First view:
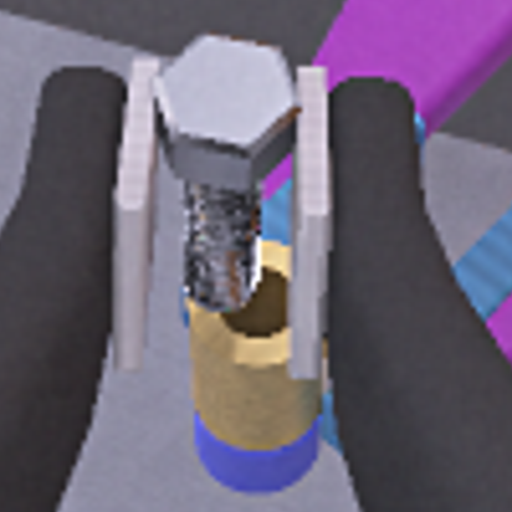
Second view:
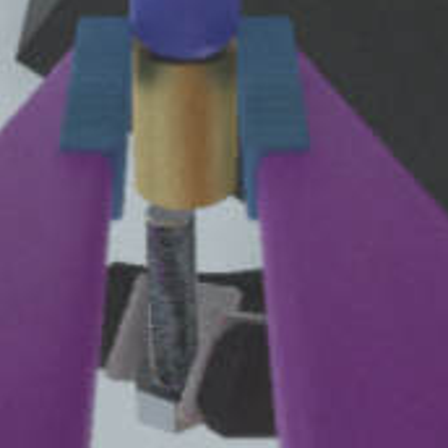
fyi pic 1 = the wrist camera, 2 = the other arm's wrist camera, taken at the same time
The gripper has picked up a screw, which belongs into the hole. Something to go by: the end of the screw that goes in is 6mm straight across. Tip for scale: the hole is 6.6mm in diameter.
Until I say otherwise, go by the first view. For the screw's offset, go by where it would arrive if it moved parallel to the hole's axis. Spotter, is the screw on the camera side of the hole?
Yes
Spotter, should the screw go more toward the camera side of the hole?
No
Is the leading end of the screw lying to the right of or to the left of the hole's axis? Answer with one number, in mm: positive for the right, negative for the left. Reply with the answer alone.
-3
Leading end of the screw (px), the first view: (219, 281)
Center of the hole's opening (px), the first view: (258, 302)
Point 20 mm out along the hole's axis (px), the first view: (258, 179)
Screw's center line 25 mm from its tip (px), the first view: (226, 114)
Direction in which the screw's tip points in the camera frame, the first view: [-0.01, 0.58, 0.81]
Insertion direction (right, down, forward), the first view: [0.02, 0.57, 0.82]
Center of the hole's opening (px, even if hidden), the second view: (184, 182)
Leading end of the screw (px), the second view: (170, 210)
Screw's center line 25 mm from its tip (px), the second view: (175, 388)
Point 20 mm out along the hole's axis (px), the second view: (184, 330)
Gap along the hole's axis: 5 mm
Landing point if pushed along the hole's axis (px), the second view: (170, 170)
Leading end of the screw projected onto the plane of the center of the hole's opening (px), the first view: (220, 311)
